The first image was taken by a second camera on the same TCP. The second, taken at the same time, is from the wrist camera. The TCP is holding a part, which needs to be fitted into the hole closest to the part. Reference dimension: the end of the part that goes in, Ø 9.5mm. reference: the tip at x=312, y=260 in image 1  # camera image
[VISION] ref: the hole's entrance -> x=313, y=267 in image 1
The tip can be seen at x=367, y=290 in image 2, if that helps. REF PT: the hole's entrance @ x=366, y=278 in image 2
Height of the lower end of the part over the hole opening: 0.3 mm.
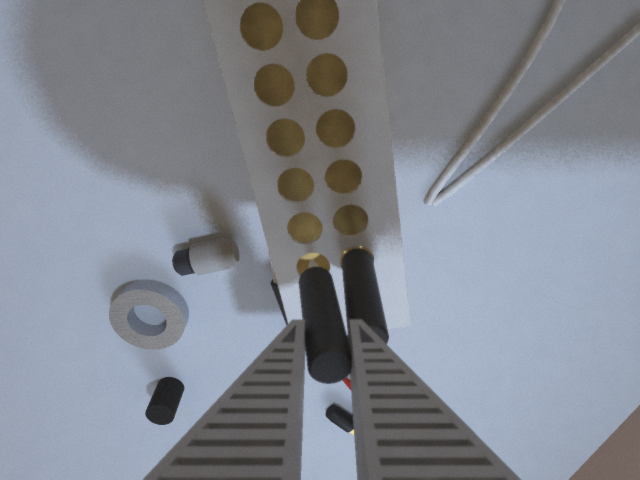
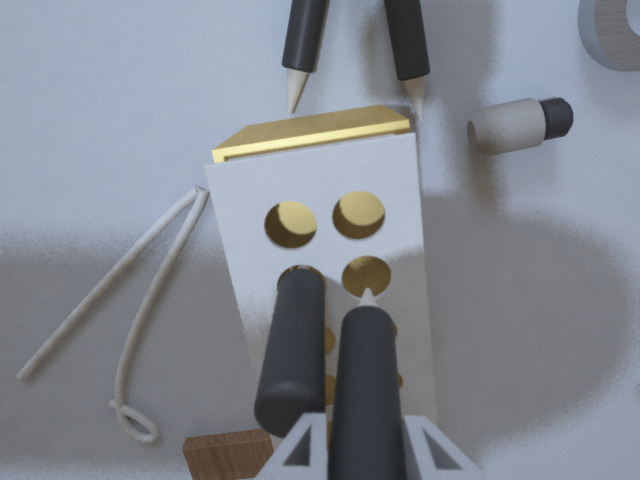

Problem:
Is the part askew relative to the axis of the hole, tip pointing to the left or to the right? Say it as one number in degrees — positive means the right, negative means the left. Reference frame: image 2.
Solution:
6
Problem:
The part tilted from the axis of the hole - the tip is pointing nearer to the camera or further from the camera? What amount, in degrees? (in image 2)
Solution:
Nearer, 2°
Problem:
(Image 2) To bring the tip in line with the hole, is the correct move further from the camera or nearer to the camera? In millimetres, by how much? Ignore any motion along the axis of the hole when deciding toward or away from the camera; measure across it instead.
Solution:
Nearer, 4 mm
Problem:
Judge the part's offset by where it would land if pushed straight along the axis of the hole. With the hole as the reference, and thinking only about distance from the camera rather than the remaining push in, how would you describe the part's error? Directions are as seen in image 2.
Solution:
Further from the camera than the target
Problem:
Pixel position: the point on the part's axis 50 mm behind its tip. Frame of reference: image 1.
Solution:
x=322, y=322
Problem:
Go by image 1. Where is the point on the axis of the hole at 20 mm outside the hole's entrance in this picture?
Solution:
x=312, y=291
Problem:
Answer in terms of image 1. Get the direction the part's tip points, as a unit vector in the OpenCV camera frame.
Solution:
[-0.09, -0.40, 0.91]
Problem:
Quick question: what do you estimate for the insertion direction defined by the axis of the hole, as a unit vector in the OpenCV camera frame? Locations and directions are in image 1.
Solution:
[0.00, -0.46, 0.89]
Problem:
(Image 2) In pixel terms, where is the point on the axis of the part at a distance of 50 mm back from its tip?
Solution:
x=366, y=410
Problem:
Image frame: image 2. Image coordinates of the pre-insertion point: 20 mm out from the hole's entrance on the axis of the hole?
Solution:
x=373, y=311
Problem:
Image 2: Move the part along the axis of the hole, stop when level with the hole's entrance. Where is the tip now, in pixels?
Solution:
x=367, y=290
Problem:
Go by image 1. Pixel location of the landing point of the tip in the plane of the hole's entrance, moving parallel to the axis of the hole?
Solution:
x=312, y=260
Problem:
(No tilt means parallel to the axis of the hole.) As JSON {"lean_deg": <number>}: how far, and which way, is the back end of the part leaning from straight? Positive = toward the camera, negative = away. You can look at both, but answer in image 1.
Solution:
{"lean_deg": 4}
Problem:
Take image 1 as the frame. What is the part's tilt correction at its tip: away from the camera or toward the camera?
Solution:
The tip needs 4° toward the camera.
